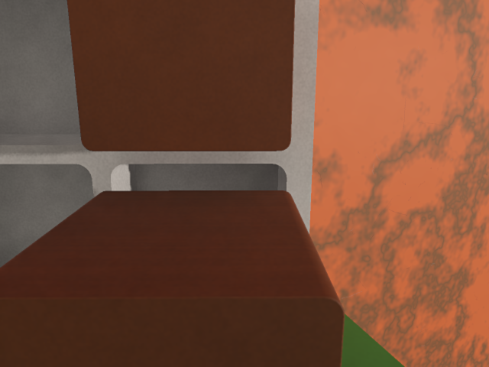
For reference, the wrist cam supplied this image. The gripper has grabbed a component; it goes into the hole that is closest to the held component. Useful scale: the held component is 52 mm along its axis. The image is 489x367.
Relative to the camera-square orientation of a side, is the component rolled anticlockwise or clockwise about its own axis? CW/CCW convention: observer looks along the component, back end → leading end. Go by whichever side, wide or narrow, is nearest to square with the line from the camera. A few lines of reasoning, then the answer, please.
Across its leading end, its midline runs from [104, 280] to [290, 279]
Square to the camera, that would run from [105, 260] to [287, 299]
So it's rolled about 13° anticlockwise
So: Anticlockwise
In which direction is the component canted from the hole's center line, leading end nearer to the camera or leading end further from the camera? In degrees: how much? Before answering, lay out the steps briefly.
Leading end at [197, 280]
30 mm back along its center line: [180, 354]
If it were straight, that would be at [180, 354]
The difference has a component of 0.4 px nearer to the camera
At about 4.47 px/mm, that's 0.4 / 4.47 = 0.1 mm
Its back end leans asin(0.1 / 30) = 0° that way
So: 0°
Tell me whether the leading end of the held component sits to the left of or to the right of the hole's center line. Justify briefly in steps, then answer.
Leading end at [197, 280], hole at [200, 246]
Gap along the axis ≈ 20.9 mm
Pushed straight in, it lands at [204, 248]
Its miss has a component of 4.3 px to the right
Scale that way ≈ 3.13 px/mm
Offset = 4.3 / 3.13 = 1.4 mm
So: Right
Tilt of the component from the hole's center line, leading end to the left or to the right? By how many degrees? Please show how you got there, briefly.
Leading end at [197, 280]
30 mm back along its center line: [180, 354]
If it were straight, that would be at [180, 354]
The difference has a component of 0.1 px to the left
At about 5.17 px/mm, that's 0.1 / 5.17 = 0.0 mm
Its back end leans asin(0.0 / 30) = 0° that way
So: 0°
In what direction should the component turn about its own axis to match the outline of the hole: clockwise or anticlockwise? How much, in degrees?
0°
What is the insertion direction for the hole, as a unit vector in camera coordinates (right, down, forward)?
[-0.01, -0.24, 0.97]
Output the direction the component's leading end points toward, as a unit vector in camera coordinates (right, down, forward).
[-0.01, -0.24, 0.97]
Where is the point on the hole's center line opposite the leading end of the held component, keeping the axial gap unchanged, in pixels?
[192, 277]
